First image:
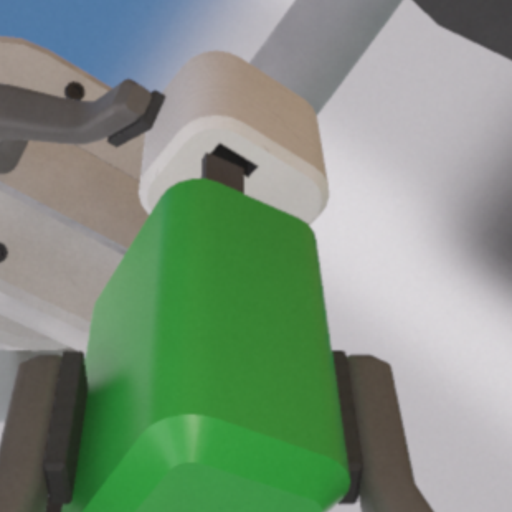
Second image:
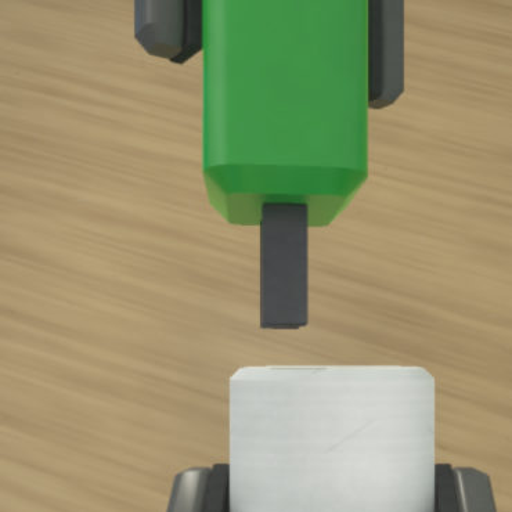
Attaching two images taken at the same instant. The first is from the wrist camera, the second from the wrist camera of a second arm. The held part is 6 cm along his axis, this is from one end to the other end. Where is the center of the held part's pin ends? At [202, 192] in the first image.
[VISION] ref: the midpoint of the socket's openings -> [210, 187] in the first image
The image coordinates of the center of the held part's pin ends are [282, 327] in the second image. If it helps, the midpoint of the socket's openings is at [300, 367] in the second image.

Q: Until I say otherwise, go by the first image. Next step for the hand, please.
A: Turn the held part 7.6° clockwise, as seen from its tail end. Move the held part 1.2 mm right and 3.1 mm to the far side. Then guide it straight in.
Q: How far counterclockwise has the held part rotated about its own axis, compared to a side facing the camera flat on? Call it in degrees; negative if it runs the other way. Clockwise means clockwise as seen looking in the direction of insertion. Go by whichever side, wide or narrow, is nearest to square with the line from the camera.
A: -26.7
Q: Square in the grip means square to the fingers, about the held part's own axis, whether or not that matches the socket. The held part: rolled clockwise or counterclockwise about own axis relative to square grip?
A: Clockwise
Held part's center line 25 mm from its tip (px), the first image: [200, 306]
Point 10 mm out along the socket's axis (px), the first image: [210, 226]
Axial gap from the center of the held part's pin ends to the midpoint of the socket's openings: 5.8 mm
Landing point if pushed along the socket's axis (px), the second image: [282, 367]
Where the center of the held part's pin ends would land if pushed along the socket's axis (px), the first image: [203, 170]
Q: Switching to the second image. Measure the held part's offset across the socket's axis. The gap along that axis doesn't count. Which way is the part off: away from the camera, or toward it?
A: away
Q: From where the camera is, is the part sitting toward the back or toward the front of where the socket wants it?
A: back
